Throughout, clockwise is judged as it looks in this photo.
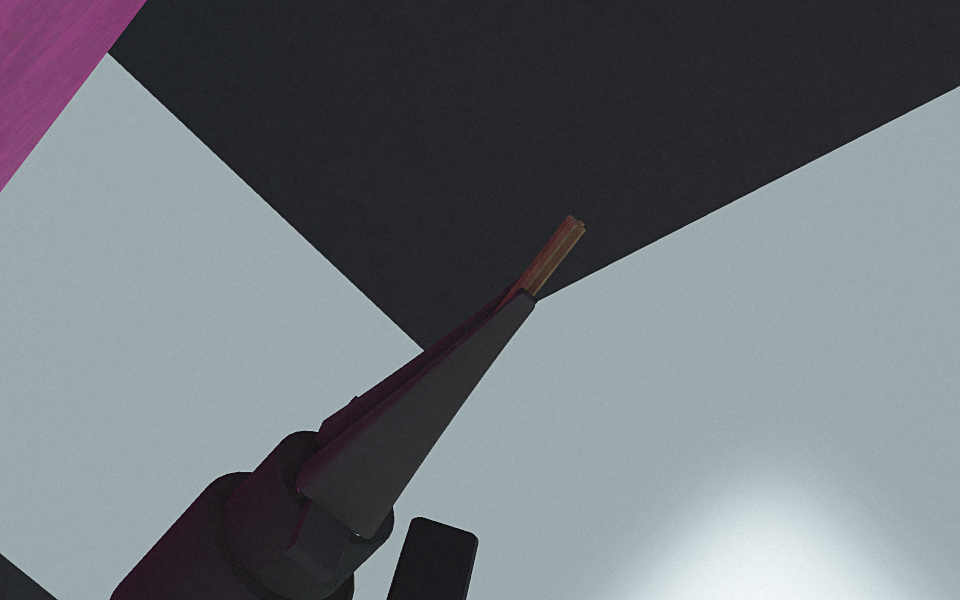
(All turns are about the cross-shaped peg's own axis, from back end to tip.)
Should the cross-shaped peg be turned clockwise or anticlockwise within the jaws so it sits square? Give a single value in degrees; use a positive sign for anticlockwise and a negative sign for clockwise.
31

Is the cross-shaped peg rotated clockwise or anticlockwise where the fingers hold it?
clockwise
